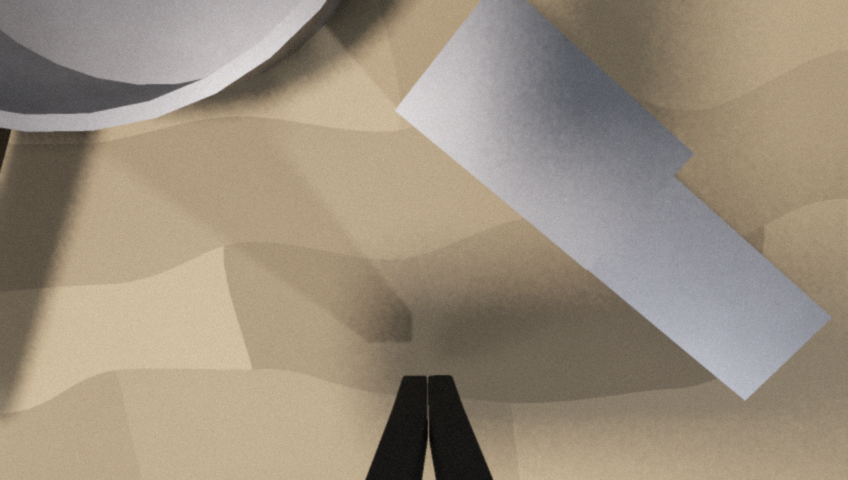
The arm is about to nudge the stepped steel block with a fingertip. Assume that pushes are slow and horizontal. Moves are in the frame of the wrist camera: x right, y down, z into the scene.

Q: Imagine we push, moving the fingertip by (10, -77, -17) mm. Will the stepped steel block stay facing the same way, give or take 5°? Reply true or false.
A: false
